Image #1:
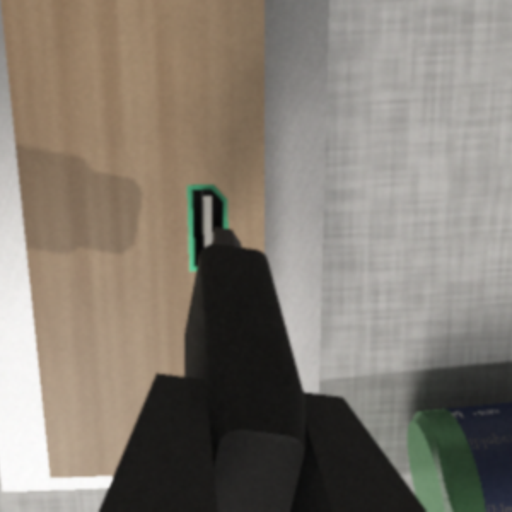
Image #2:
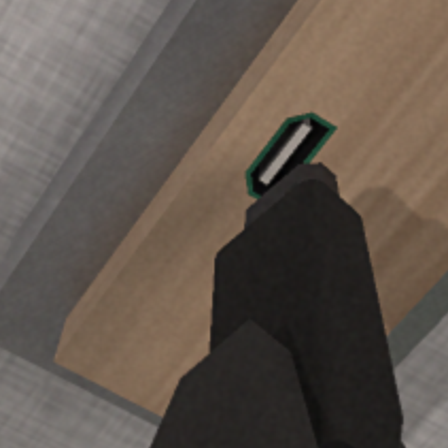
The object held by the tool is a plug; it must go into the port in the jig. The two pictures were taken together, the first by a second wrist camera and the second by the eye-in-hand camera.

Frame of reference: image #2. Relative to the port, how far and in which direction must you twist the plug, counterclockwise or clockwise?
Twist it 11° counterclockwise.
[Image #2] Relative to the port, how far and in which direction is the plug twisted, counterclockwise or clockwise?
It's twisted 11° clockwise.
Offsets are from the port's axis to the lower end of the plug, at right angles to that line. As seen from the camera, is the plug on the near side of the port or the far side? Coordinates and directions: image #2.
near
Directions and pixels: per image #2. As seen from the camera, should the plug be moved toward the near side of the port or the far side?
far
